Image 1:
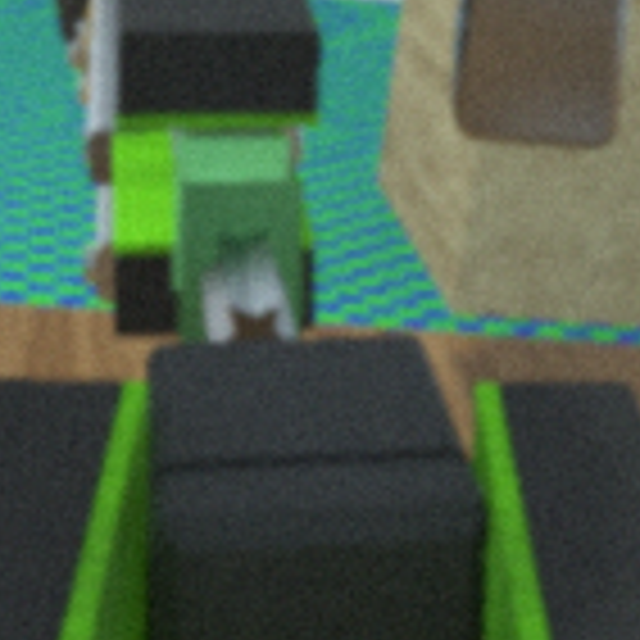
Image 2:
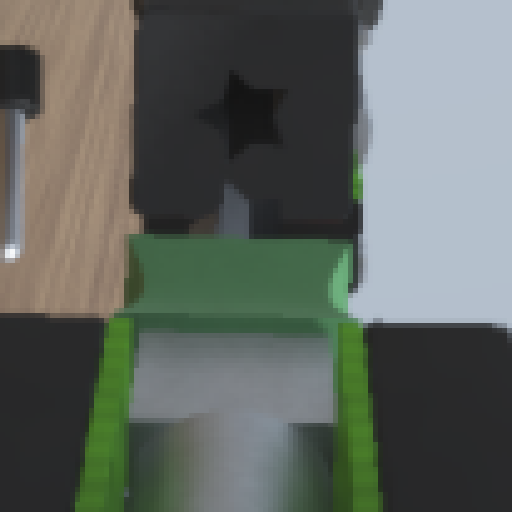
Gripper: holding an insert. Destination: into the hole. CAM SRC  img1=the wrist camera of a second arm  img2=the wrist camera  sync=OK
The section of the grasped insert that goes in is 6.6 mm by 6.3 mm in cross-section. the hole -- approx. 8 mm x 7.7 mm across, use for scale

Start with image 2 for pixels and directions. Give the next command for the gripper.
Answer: It's lined up and straight, so guide it straight in.
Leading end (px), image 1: (254, 335)
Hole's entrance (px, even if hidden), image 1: (284, 470)
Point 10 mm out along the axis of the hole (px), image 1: (272, 403)
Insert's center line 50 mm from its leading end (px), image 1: (219, 139)
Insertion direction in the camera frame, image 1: [0.16, 0.16, -0.97]
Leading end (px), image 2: (239, 222)
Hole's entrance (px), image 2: (245, 116)
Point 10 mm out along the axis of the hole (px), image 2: (243, 158)
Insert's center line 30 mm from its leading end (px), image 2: (232, 419)
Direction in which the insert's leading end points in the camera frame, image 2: [-0.06, -0.16, 0.99]
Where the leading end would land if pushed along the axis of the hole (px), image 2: (244, 120)
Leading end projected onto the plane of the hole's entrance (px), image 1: (279, 471)
